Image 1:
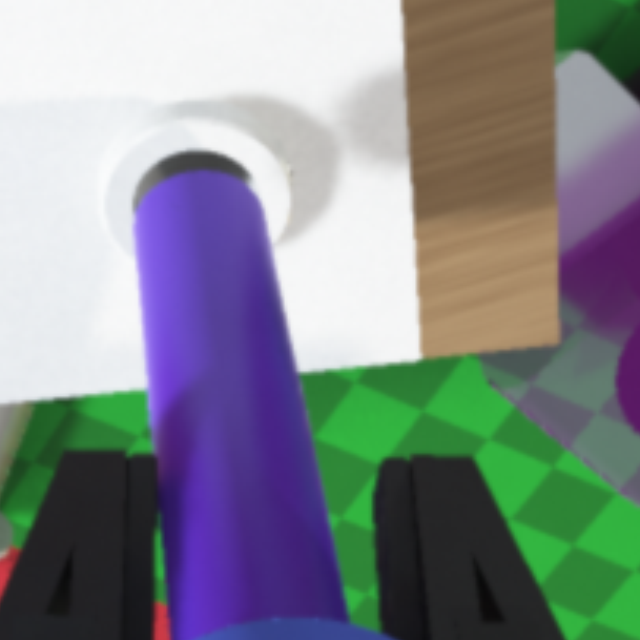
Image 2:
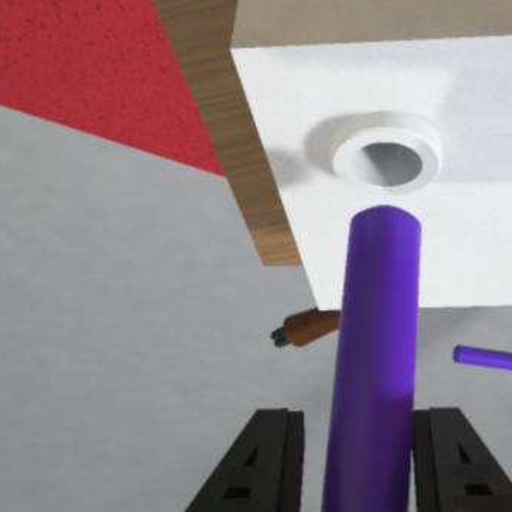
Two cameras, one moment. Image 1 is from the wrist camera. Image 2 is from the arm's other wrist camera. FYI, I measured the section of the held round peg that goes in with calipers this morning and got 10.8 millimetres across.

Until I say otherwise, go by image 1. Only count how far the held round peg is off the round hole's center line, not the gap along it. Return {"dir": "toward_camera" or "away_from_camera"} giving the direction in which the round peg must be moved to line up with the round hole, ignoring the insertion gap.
{"dir": "away_from_camera"}
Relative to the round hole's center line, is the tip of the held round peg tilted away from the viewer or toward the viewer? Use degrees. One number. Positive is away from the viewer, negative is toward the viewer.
0
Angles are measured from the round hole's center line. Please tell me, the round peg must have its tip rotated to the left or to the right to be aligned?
To the right.
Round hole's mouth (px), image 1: x=196, y=204
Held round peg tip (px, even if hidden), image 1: x=198, y=219
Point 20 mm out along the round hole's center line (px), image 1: x=208, y=354
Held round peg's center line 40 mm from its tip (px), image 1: x=255, y=596
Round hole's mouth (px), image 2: x=386, y=165
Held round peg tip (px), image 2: x=386, y=221
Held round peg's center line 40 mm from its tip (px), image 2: x=366, y=488
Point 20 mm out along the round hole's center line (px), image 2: x=383, y=281
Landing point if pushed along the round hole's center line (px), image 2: x=387, y=179
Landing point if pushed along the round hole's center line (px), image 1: x=194, y=167
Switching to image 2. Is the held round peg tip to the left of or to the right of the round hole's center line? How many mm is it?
Right, 0.2 mm
